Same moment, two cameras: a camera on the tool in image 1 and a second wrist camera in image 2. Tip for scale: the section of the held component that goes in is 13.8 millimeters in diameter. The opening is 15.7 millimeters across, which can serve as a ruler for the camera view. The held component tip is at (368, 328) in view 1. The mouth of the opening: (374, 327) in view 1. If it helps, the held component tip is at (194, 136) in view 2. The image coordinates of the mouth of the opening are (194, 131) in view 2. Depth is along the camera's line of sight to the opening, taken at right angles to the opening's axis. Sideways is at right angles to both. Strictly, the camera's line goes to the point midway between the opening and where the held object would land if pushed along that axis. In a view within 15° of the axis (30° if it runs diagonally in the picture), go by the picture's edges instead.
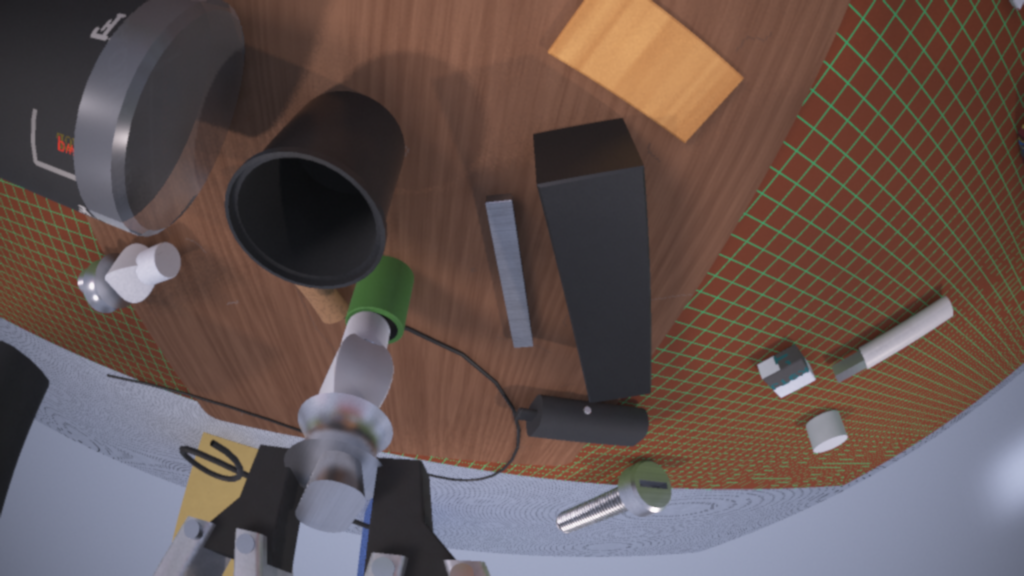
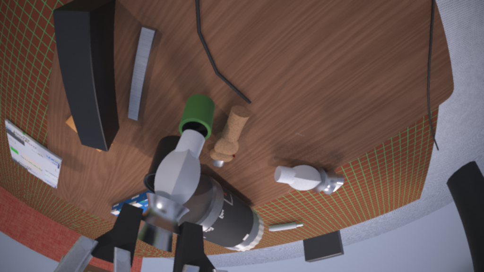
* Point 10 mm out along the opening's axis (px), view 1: (367, 353)
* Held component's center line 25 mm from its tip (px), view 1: (355, 382)
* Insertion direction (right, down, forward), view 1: [0.00, -0.73, 0.68]
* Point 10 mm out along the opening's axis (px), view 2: (192, 143)
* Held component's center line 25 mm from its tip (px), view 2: (178, 174)
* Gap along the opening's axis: 2.1 mm
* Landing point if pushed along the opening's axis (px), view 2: (194, 133)
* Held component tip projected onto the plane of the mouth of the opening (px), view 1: (370, 323)

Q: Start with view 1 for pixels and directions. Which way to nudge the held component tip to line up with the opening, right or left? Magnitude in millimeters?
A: 1.6 mm right

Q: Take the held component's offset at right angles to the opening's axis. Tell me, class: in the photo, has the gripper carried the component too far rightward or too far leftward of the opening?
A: It has carried it too far leftward.

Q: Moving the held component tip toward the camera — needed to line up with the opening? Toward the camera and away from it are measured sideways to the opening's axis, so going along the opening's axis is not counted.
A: No

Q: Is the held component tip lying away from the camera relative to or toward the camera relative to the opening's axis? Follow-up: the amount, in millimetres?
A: 1.6 mm toward

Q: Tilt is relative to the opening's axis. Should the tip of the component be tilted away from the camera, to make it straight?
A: No
